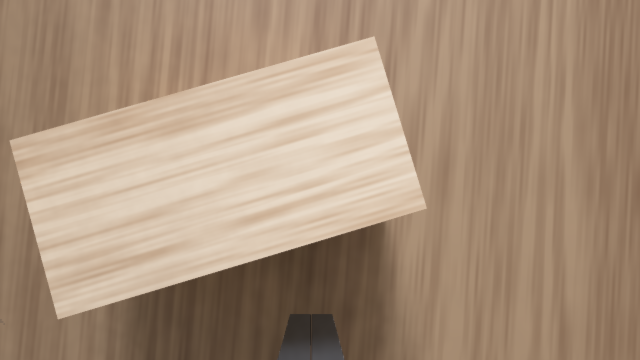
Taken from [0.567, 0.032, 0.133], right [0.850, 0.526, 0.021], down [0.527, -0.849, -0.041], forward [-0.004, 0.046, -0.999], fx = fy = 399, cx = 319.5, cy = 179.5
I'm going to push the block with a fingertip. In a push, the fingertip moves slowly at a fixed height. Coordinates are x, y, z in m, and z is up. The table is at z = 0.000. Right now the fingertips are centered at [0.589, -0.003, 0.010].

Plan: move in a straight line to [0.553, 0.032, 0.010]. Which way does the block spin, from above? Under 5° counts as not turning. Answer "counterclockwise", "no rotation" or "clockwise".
counterclockwise

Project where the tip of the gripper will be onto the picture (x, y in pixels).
[272, 173]

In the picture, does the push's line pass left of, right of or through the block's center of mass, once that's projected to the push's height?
Right of it

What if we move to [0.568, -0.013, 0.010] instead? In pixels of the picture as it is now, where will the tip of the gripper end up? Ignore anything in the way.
[234, 322]
